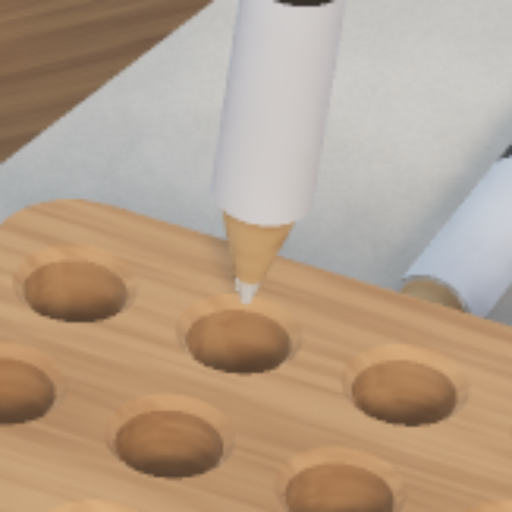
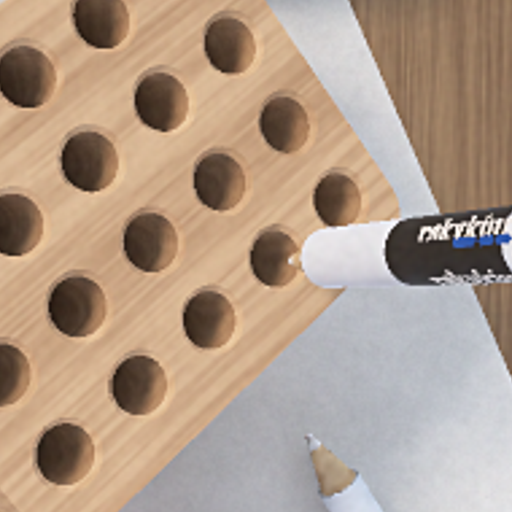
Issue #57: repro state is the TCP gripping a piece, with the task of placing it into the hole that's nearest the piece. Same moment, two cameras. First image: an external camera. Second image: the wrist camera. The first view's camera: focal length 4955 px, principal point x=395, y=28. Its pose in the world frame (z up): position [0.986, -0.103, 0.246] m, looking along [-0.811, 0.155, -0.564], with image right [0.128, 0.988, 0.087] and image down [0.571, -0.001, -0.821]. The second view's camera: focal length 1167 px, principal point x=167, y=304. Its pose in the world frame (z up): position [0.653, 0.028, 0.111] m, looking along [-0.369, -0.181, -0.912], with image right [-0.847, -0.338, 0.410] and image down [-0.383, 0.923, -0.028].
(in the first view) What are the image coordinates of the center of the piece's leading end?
x=245, y=300
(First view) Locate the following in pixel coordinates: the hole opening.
x=239, y=333
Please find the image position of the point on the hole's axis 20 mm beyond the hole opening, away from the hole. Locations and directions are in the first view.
x=251, y=191
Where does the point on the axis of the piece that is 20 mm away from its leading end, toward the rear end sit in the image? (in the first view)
x=267, y=162
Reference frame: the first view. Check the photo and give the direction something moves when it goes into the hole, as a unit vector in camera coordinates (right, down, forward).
[-0.09, 0.82, 0.56]
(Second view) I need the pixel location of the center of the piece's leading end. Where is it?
x=290, y=261
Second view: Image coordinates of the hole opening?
x=278, y=258
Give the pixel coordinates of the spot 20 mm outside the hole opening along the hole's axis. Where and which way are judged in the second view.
x=329, y=251
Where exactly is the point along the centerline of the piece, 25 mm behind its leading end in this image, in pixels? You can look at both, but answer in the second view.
x=351, y=256
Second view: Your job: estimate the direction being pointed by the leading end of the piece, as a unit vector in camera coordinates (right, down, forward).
[-0.36, 0.00, 0.93]
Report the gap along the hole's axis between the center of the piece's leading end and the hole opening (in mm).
4.0
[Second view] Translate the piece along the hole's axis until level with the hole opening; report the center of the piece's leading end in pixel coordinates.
x=280, y=262
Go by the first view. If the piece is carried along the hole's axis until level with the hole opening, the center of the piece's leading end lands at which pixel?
x=242, y=329
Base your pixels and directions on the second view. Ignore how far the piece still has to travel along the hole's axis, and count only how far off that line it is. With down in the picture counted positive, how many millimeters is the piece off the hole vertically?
0.8 mm
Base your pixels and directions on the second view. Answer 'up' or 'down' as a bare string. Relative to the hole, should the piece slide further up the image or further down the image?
up
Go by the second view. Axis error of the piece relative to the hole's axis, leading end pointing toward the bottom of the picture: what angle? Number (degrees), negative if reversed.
-1
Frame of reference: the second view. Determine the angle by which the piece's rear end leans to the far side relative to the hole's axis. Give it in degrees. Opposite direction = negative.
-3
